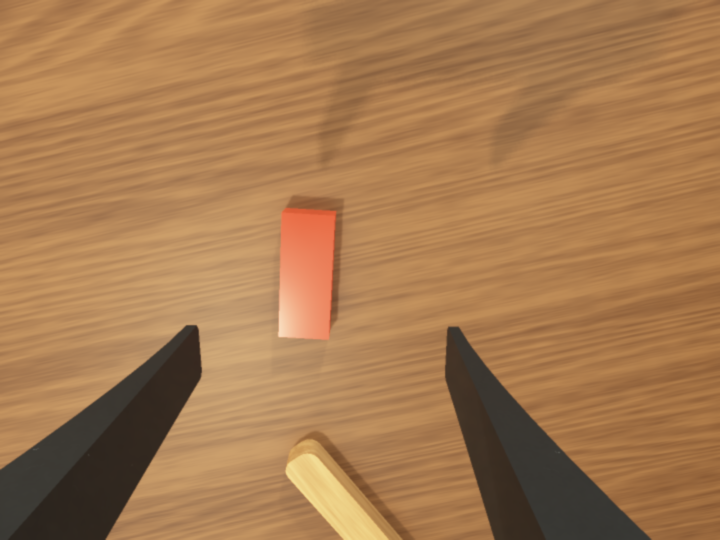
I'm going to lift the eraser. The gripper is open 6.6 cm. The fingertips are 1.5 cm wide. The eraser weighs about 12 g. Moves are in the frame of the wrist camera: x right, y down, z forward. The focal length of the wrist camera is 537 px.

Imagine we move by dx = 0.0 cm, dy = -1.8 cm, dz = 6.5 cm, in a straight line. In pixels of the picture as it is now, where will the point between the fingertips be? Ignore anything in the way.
(335, 280)

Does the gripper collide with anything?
No

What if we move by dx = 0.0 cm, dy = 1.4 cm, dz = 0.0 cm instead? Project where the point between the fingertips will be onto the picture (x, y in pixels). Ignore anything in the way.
(323, 404)

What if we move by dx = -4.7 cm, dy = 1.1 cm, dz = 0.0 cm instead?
(147, 391)

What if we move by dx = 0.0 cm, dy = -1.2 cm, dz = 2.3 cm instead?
(328, 300)

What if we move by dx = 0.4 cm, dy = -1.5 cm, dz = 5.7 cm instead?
(344, 288)

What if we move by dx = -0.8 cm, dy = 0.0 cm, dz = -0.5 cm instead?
(292, 353)

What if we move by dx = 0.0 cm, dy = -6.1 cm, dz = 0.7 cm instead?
(324, 130)

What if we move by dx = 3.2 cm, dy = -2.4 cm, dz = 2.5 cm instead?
(429, 263)

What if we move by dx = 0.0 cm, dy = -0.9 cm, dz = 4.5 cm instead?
(331, 304)
